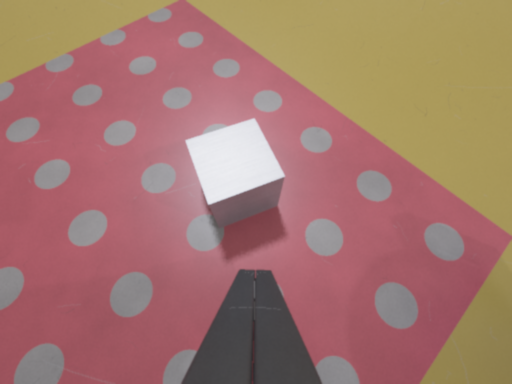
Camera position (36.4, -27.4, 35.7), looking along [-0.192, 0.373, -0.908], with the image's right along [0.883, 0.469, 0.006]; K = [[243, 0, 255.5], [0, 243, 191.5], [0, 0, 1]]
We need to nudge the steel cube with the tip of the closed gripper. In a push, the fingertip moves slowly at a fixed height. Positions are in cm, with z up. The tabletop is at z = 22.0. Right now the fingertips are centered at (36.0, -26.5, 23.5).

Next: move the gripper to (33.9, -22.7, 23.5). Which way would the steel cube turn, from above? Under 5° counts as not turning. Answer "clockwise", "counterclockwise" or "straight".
counterclockwise

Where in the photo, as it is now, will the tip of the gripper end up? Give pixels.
(254, 197)

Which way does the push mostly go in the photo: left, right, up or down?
up

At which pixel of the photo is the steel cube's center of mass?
(236, 176)

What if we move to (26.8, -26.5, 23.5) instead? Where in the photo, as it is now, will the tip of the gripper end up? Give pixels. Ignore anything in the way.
(105, 198)

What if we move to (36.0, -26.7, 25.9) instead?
(252, 282)
